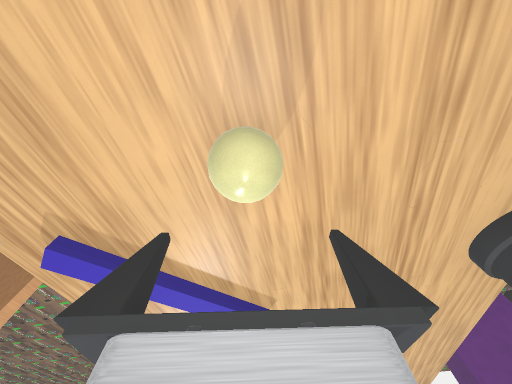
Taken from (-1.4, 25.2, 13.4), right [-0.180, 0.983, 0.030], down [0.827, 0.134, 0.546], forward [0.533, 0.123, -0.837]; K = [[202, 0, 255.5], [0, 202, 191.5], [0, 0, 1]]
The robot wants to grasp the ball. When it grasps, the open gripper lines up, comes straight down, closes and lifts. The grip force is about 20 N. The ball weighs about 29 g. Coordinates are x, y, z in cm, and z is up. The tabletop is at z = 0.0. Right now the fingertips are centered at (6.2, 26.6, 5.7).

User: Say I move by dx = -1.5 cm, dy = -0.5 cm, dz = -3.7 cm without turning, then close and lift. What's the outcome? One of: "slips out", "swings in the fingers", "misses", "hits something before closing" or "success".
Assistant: success

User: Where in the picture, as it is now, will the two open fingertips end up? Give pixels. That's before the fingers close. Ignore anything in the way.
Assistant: (179, 176) and (311, 174)

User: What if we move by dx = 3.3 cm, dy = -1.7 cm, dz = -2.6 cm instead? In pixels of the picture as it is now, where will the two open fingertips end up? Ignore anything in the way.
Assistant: (159, 239) and (279, 237)

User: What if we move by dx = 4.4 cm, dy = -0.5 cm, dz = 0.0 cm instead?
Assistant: (165, 284) and (297, 281)

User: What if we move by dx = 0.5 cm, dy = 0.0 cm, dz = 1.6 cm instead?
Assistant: (158, 269) and (337, 265)

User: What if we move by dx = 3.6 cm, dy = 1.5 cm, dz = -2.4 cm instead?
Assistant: (203, 249) and (319, 247)

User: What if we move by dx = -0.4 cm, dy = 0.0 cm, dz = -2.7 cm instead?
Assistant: (183, 200) and (318, 198)

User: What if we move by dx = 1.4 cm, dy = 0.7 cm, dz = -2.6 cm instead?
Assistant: (193, 223) and (319, 221)

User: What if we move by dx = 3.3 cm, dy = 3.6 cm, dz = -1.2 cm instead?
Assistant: (231, 262) and (354, 260)
